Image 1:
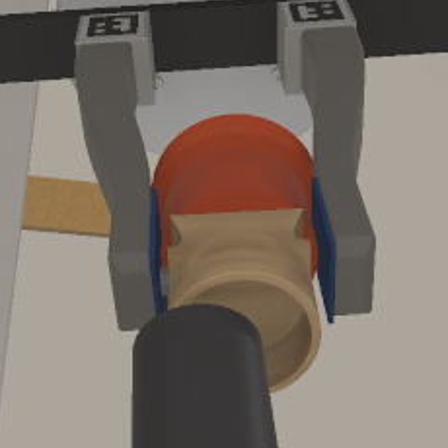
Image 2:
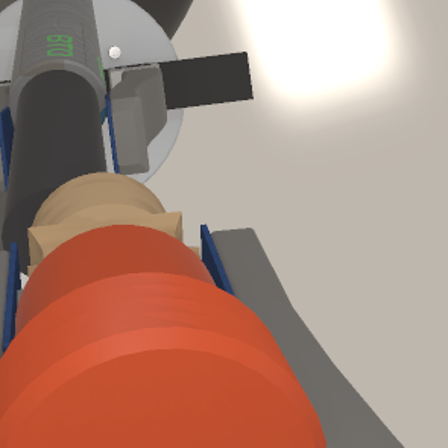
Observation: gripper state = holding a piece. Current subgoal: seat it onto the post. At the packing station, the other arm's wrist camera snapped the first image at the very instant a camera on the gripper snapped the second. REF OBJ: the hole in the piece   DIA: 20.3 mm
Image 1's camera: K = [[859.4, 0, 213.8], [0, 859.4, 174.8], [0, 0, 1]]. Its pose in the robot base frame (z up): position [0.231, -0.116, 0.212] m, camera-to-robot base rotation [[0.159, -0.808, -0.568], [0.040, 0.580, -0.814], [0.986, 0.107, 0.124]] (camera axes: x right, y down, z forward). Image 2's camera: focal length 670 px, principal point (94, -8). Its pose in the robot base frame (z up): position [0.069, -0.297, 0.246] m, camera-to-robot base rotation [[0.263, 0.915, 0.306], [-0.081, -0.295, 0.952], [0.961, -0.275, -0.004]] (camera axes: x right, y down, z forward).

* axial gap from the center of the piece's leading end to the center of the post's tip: 2 mm
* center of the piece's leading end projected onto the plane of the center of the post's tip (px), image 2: (99, 230)
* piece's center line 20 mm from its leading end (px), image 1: (239, 266)
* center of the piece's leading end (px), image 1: (243, 338)
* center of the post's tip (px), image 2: (58, 236)

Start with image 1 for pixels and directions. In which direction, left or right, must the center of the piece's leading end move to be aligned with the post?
left

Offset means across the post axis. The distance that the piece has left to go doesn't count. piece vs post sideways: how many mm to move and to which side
7 mm, left
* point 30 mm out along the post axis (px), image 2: (59, 394)
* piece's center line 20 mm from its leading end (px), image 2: (116, 312)

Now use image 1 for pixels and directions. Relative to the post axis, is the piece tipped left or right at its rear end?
right

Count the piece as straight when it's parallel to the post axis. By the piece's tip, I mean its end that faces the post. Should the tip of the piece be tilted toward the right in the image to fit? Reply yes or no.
yes
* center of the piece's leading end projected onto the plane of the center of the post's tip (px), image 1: (245, 349)
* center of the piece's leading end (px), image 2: (100, 239)
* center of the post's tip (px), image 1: (197, 350)
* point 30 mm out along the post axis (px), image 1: (188, 221)

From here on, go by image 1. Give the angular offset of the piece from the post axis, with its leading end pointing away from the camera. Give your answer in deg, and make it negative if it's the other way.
-10

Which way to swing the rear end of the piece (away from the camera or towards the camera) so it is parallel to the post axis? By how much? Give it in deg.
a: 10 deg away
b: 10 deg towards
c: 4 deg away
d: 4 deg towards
b
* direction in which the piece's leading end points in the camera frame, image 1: [0.00, 0.43, -0.90]
